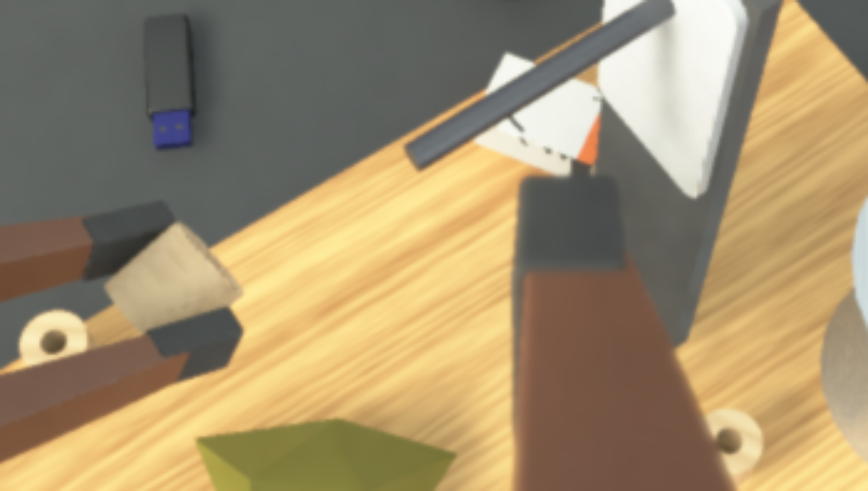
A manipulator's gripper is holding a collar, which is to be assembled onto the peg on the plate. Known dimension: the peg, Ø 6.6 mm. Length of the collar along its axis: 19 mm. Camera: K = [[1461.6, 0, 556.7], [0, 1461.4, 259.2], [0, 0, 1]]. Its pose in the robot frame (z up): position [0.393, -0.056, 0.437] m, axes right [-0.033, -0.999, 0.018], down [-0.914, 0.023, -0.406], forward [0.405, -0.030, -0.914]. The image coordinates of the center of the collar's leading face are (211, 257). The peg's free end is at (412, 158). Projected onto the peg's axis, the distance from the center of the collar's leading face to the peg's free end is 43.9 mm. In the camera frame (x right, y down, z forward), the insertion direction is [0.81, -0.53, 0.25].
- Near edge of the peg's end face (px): (415, 157)
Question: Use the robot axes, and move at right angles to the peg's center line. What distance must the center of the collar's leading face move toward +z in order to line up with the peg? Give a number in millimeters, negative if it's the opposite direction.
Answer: 9
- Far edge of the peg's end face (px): (409, 160)
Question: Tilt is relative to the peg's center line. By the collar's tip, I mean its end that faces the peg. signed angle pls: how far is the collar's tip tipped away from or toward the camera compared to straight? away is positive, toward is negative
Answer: -9°
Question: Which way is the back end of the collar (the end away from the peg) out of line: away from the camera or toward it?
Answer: Away from the camera
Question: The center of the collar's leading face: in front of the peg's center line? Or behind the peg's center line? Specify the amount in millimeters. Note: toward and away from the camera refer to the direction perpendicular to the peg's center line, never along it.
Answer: Unclear from this view: probably between 11 mm behind and 22 mm behind. I'd look again from closer, or from another side.
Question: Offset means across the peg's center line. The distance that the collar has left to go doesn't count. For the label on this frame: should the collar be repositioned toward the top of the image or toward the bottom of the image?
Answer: Bottom
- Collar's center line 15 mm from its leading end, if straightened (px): (146, 296)
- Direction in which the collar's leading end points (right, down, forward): [0.74, -0.66, 0.08]
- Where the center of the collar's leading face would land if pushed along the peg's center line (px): (391, 148)
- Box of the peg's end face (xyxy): [403, 144, 421, 172]
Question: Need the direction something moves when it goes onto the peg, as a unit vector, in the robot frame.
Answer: [0.56, -0.83, 0.00]
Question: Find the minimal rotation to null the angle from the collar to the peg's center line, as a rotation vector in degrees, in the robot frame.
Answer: [10, 7, -5]
